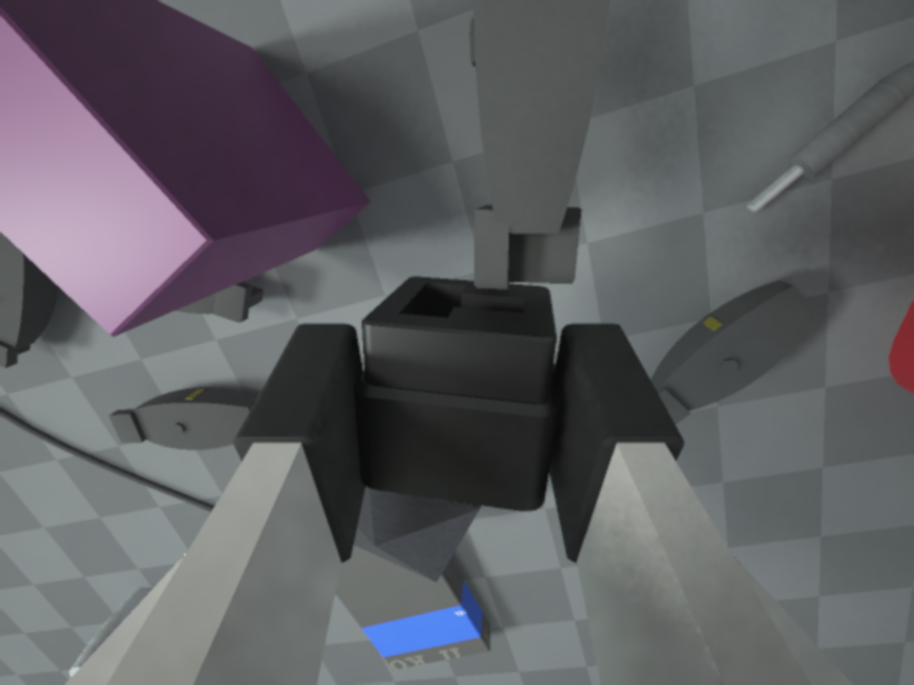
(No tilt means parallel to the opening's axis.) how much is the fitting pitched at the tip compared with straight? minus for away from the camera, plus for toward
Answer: +2.1°
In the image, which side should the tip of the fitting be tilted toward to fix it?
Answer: Left
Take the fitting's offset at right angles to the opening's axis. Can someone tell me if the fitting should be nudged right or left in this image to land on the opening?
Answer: It should be nudged left.
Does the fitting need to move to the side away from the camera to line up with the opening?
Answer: No
